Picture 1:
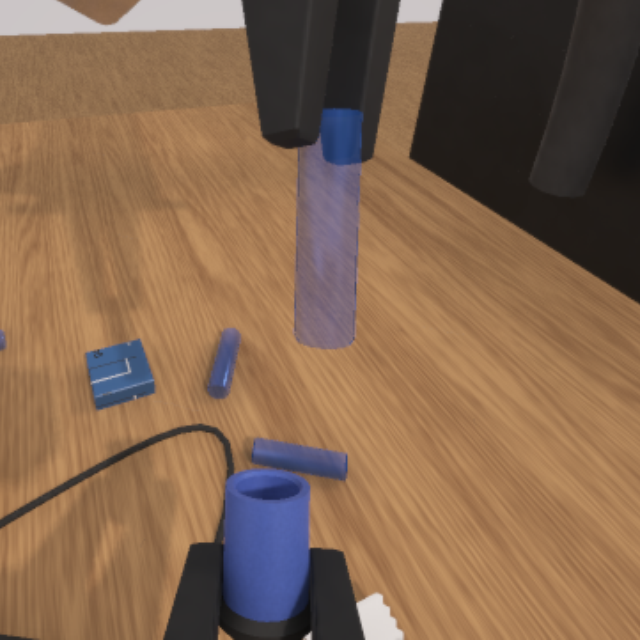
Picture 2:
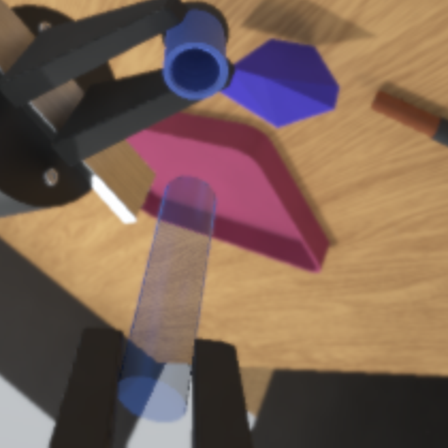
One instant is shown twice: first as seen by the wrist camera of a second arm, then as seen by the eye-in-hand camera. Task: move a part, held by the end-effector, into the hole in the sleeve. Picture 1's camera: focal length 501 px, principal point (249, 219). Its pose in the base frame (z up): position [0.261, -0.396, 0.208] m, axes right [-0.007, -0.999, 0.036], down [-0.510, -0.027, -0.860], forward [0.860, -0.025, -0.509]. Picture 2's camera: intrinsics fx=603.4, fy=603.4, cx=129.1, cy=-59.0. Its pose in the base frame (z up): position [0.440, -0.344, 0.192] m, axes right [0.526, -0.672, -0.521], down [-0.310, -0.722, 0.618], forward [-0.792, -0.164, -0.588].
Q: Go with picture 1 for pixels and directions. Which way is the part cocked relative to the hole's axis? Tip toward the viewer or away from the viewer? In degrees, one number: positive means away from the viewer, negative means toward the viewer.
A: +11
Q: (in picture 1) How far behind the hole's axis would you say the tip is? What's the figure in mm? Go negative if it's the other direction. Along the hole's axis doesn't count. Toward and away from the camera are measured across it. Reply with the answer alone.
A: -8.1
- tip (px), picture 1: (323, 340)
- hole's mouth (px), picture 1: (267, 484)
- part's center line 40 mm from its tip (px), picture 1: (330, 118)
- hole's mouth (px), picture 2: (195, 71)
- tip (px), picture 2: (191, 193)
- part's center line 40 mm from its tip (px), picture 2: (152, 393)
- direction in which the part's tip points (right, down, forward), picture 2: [0.24, -0.41, 0.88]
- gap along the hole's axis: 28.7 mm
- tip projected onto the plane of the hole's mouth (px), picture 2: (191, 115)
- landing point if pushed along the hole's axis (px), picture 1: (322, 506)
